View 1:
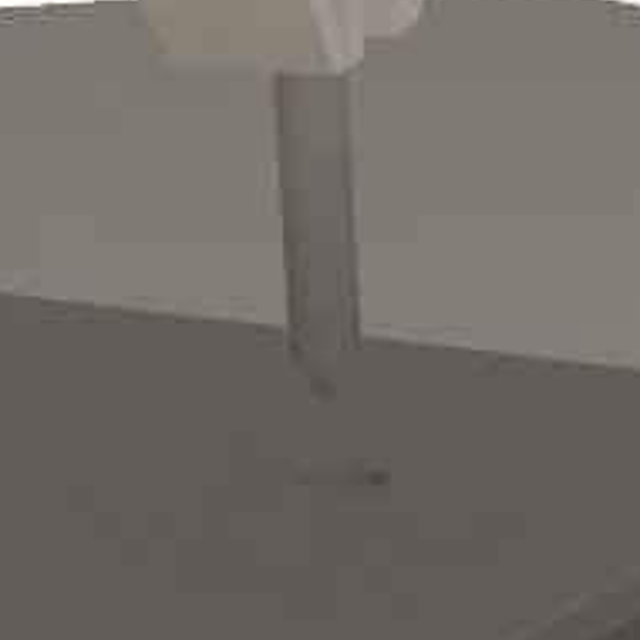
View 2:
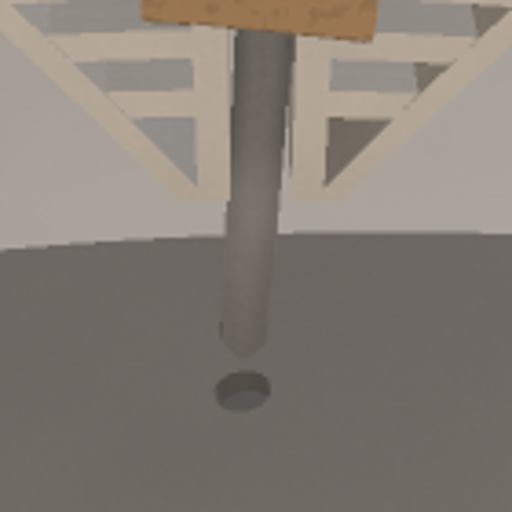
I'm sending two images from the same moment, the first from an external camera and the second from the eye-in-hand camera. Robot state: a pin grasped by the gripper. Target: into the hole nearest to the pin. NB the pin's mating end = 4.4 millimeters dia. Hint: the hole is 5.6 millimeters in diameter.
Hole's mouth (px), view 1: [344, 478]
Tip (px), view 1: [328, 393]
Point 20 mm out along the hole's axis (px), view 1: [346, 162]
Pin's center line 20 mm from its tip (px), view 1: [311, 88]
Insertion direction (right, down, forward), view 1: [-0.01, 0.99, 0.15]
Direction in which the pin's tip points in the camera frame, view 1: [0.04, 0.95, 0.32]
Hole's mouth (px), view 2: [242, 391]
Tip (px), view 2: [242, 356]
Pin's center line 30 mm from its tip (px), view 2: [260, 88]
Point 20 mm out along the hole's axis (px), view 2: [210, 234]
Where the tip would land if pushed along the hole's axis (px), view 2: [250, 396]
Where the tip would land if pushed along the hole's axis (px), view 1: [327, 480]
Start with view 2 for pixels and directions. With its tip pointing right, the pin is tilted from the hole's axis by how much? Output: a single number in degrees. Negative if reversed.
-11
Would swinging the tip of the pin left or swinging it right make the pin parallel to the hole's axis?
Right
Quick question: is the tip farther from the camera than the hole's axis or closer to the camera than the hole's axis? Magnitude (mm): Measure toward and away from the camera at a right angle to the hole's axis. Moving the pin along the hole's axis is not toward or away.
Closer, 0.9 mm
